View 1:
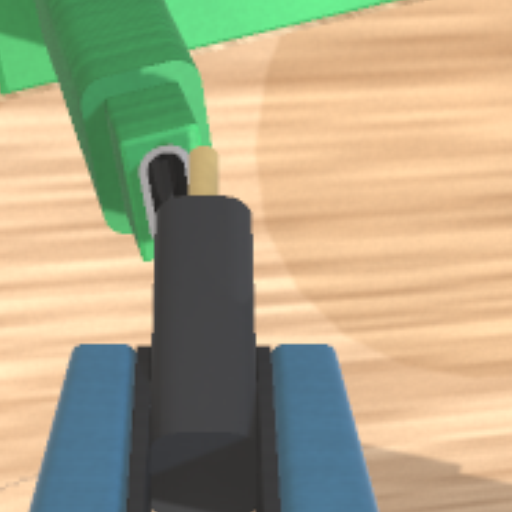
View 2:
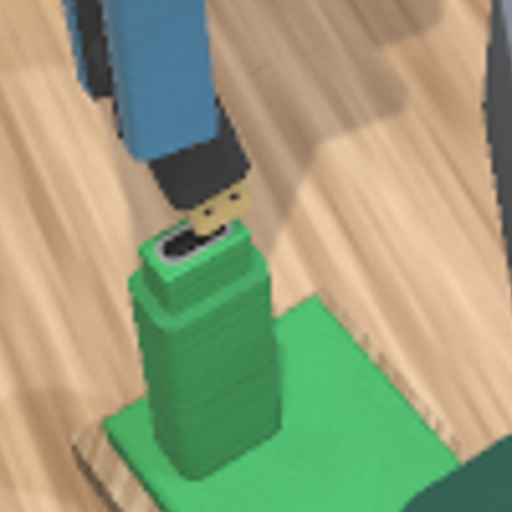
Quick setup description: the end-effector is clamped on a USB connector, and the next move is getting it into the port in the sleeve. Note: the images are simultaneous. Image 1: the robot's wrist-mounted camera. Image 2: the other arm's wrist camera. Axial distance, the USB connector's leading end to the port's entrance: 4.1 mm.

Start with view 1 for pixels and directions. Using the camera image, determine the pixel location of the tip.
(203, 181)

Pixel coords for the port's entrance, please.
(170, 197)

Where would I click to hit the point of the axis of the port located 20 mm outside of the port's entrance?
(226, 333)

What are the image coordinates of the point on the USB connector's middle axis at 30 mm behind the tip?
(203, 471)

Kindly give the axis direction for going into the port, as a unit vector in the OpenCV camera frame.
[-0.23, -0.59, 0.77]

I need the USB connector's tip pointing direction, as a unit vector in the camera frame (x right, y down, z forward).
[0.00, -0.75, 0.66]

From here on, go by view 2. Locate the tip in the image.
(226, 217)

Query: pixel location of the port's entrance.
(193, 237)

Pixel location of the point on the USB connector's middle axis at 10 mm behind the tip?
(198, 162)

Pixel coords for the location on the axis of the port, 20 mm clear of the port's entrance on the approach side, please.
(180, 136)

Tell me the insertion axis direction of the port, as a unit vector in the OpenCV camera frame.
[0.07, 0.64, 0.76]

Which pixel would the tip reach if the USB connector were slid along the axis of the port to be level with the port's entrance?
(228, 237)

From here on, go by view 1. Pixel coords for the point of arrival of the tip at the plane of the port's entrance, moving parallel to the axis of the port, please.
(192, 156)

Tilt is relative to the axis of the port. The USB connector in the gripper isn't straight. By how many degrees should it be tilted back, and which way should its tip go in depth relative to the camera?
7°, tip away from the camera

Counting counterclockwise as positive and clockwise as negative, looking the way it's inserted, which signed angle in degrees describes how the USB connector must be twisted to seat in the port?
7°

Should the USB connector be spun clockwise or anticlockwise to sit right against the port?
anticlockwise

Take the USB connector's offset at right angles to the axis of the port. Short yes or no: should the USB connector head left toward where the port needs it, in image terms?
Yes

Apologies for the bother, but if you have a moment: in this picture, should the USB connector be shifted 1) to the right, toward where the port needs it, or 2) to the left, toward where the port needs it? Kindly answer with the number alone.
2

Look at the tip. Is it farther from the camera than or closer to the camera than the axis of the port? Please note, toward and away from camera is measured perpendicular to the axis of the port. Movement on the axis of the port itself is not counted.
closer

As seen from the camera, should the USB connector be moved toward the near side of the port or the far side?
far

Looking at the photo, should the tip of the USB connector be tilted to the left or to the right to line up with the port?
To the left.

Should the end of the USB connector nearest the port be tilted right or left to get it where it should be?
left

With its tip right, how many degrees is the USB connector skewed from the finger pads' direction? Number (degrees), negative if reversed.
0
